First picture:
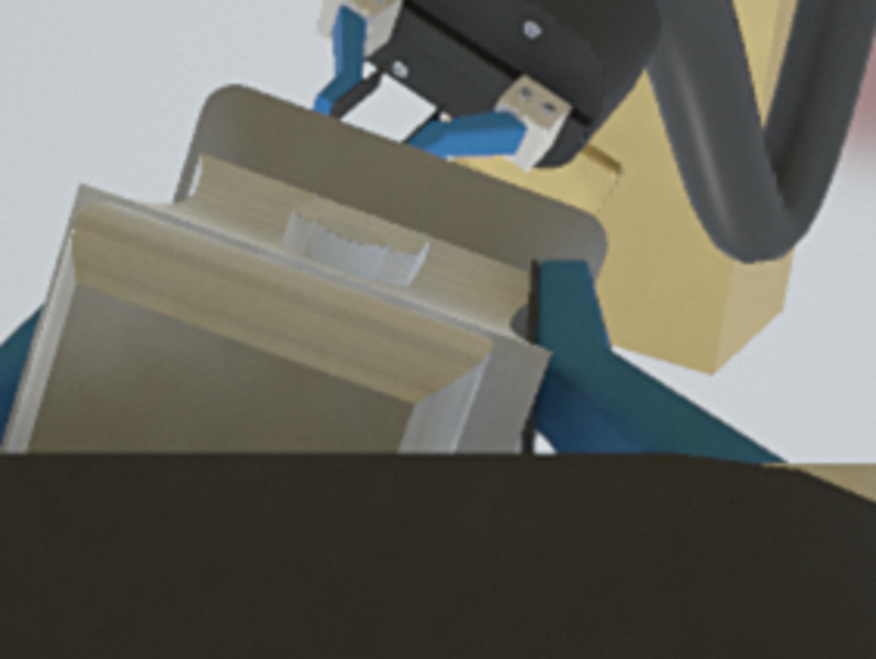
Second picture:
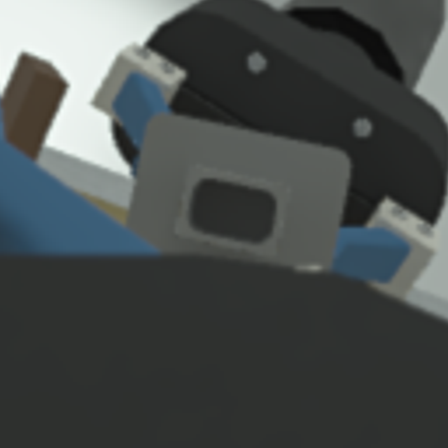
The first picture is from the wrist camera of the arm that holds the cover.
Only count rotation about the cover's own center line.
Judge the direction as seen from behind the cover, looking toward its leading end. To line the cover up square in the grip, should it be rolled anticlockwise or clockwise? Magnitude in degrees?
20 deg anticlockwise
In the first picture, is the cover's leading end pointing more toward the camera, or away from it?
Away
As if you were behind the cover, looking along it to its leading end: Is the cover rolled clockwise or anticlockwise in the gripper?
Clockwise
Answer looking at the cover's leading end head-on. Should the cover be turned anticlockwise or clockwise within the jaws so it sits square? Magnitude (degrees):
20 deg clockwise
